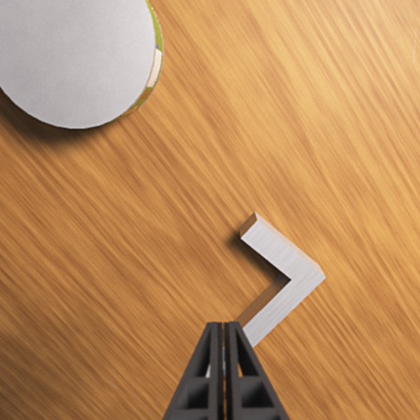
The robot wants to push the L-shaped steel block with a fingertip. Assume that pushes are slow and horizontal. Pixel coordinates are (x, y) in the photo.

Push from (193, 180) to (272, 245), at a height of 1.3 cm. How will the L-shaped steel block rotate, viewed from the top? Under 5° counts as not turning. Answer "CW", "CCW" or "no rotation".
CW

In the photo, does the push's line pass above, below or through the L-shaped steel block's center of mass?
Above it

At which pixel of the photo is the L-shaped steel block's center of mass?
(262, 299)

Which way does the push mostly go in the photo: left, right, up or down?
right
